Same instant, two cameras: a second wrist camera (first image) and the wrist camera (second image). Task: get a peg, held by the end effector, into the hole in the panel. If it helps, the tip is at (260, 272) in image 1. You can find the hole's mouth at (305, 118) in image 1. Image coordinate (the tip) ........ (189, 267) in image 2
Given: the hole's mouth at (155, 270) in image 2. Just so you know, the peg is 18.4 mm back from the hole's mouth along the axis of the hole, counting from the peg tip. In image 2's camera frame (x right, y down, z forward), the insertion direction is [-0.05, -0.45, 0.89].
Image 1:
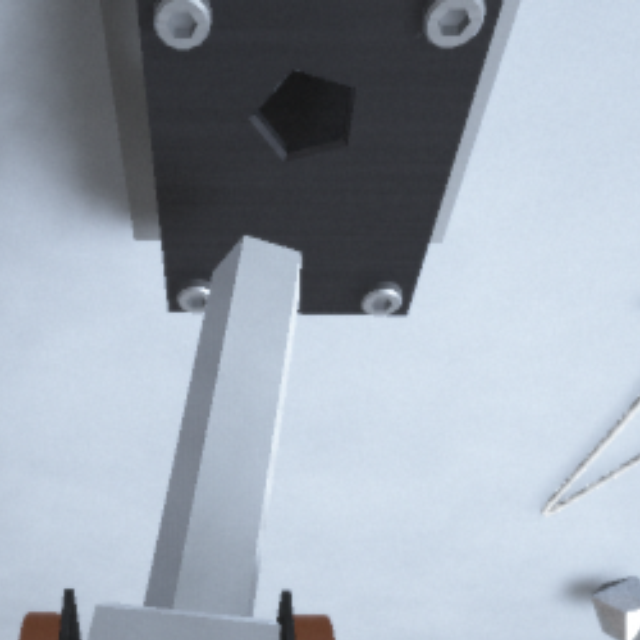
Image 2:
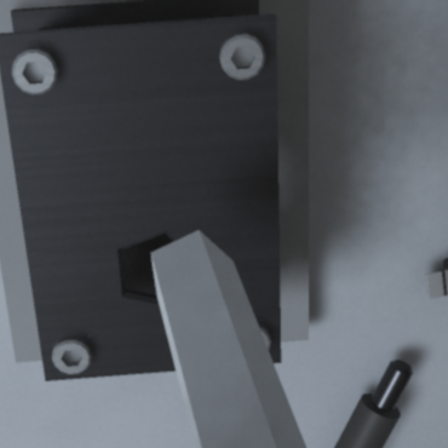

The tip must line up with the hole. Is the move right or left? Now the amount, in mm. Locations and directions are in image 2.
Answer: 5.3 mm left
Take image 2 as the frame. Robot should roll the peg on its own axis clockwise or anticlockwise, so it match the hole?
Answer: clockwise
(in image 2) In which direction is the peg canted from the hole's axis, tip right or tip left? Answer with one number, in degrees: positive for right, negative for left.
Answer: -6
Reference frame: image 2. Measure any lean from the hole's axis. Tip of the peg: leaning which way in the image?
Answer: Left
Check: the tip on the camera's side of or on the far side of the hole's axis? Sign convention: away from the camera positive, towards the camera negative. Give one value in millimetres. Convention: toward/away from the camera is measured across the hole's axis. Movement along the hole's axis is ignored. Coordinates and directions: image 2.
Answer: -8.2
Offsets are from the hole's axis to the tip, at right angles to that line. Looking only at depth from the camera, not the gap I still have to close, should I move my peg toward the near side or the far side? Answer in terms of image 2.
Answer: Toward the far side.
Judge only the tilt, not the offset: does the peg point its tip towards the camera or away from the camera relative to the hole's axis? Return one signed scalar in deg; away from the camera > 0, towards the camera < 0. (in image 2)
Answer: -8
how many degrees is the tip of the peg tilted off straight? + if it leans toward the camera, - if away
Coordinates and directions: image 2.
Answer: +8°
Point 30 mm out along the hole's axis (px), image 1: (301, 302)
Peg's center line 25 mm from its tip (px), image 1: (236, 414)
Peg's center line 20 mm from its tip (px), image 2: (213, 344)
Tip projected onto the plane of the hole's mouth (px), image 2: (182, 223)
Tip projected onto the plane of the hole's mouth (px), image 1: (264, 168)
